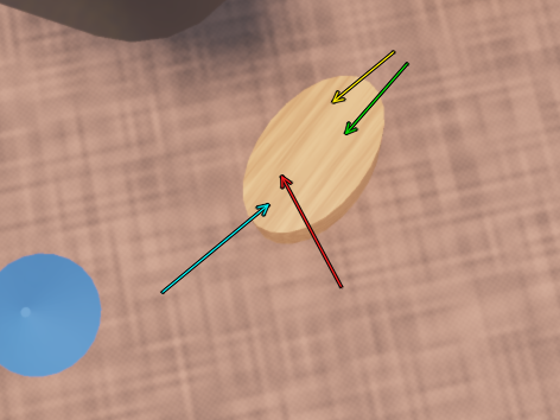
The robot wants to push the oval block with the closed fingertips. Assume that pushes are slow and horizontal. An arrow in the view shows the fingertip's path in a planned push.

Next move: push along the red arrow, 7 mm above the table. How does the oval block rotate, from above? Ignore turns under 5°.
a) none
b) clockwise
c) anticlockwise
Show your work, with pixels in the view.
The push goes from (341, 286) to (282, 176).
In the view, it goes mostly up.
The center of mass is at (315, 162). Projected to the push's height, it's at (316, 167).
The push's line passes left of the center of mass.
Pushing up, left of the center of mass, turns it clockwise.
Answer: b
